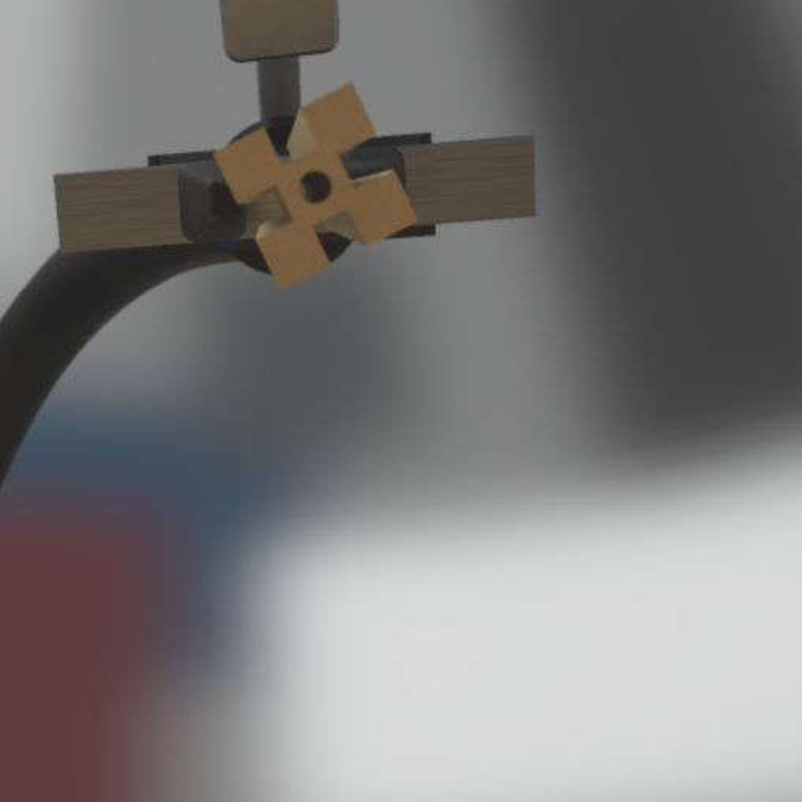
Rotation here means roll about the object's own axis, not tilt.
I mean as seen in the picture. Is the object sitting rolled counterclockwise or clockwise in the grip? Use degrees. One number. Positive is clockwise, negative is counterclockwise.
-22
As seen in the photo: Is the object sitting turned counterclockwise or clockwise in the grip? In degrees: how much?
counterclockwise, 22°
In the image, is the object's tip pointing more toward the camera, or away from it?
toward
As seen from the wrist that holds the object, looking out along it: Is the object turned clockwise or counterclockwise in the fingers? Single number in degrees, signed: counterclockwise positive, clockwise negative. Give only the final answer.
-22
